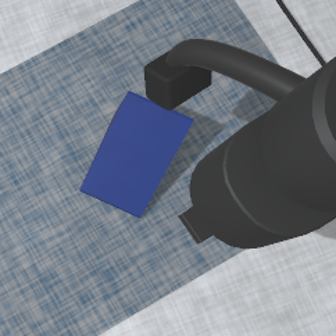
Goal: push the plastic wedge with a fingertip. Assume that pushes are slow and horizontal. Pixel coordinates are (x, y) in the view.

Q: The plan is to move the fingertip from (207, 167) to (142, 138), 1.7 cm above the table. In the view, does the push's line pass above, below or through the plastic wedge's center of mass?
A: Above it

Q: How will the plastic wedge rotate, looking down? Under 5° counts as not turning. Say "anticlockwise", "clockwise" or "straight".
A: anticlockwise
